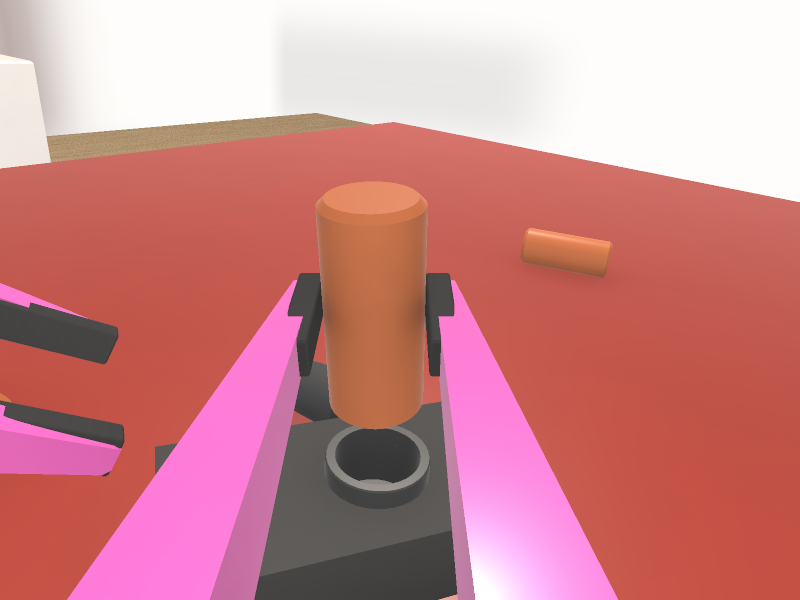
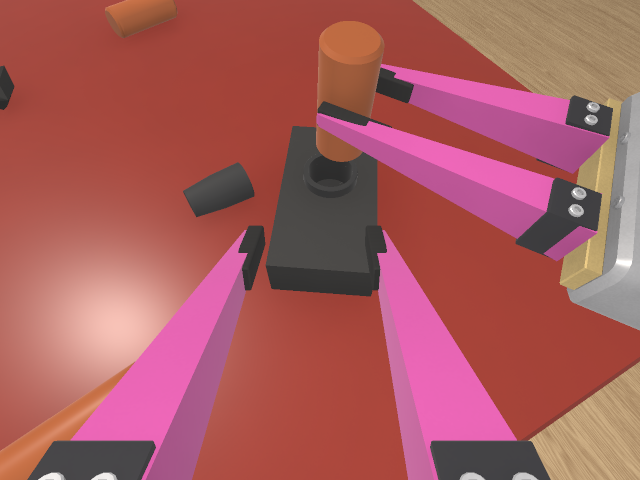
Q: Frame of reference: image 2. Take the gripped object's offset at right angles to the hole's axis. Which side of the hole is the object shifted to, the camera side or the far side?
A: The camera side, 4 mm.
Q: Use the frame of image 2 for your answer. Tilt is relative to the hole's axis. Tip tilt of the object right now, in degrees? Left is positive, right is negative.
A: +2°
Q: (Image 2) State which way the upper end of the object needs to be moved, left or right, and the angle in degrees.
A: Left, 2 degrees
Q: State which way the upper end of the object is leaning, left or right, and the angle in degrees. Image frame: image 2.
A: Right, 2 degrees
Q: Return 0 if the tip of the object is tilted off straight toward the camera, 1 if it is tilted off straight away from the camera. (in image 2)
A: 1
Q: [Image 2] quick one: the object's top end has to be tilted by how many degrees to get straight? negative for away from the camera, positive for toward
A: -6°
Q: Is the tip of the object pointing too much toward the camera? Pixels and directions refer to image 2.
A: No
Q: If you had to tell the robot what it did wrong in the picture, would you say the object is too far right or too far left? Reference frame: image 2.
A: I'd say it's too far right.
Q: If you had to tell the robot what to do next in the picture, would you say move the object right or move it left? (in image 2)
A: I'd say move it left.
